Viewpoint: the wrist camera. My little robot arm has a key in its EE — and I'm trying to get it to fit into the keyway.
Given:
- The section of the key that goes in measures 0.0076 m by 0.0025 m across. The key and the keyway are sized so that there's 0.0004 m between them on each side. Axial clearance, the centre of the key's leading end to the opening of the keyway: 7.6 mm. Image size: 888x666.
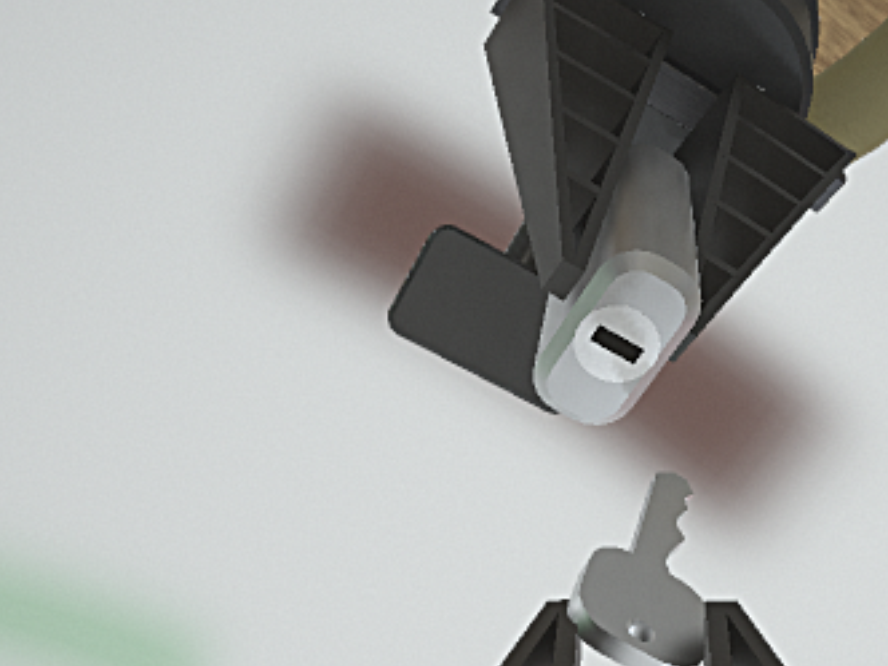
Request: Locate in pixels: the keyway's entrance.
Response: (617, 344)
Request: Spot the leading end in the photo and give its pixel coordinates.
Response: (676, 481)
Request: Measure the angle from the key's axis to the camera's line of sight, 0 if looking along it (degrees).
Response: 29
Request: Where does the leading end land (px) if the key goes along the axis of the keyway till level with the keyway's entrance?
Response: (675, 455)
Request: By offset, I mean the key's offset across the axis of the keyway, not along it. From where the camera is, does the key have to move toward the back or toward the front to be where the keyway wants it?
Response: front
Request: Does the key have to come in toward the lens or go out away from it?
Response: in
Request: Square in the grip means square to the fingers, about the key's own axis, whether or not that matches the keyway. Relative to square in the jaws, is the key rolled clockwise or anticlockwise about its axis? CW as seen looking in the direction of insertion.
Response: clockwise
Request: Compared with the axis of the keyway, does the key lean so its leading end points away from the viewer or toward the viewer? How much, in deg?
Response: 6 degrees away
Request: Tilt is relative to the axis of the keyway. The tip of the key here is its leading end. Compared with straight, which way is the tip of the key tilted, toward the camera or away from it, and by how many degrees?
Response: Away from the camera, 6°
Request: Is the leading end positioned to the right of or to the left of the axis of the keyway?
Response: right
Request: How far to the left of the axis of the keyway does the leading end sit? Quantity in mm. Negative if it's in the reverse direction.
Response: -9.6
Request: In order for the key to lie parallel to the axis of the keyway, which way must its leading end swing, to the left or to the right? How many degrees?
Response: 8 degrees left
